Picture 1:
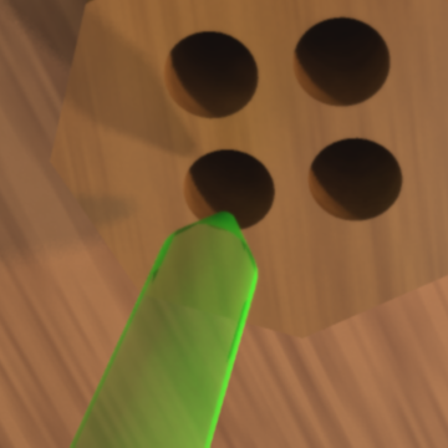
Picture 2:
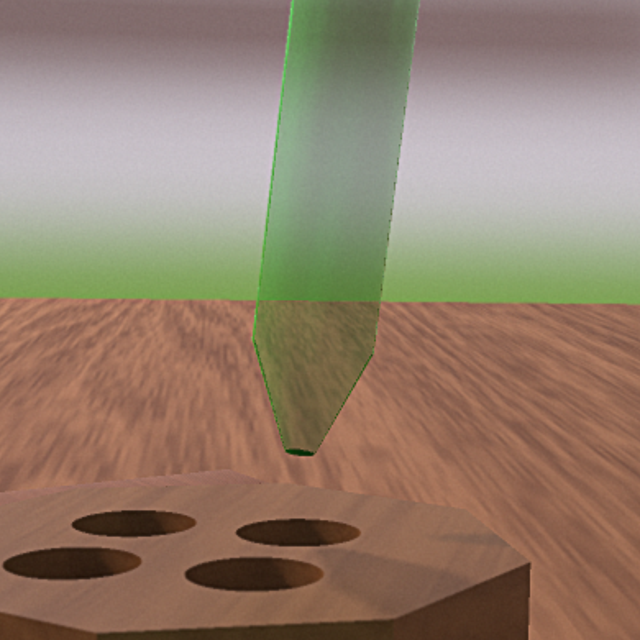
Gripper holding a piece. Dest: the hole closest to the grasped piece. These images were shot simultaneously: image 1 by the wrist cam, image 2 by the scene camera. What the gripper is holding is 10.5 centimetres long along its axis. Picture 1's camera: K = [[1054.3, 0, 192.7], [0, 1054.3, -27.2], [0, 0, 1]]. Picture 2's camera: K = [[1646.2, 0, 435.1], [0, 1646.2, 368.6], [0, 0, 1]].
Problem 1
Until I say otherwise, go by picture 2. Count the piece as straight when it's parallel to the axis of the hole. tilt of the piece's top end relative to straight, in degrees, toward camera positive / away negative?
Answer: +3°
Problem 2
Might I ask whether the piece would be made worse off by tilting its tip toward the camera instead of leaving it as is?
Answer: No
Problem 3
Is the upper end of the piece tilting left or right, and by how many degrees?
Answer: Right, 6 degrees
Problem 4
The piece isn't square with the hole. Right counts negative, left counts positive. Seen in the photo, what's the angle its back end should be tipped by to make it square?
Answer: 6°
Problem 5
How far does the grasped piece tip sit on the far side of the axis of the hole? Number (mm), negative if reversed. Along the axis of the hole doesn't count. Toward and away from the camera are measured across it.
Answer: 0.0
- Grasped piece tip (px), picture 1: [224, 222]
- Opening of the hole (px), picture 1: [228, 190]
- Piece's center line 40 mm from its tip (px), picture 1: [166, 379]
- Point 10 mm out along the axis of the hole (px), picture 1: [224, 220]
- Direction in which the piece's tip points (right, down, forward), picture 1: [0.22, -0.29, 0.93]
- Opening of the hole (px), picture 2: [298, 532]
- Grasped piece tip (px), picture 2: [299, 452]
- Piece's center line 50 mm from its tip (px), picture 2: [348, 59]
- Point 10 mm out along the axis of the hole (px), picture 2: [299, 455]
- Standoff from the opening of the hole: 10.4 mm
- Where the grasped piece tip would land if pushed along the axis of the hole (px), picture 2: [298, 532]
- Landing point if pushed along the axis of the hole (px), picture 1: [228, 190]
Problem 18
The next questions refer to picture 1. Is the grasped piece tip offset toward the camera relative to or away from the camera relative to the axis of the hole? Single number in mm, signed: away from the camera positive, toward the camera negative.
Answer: 0.0
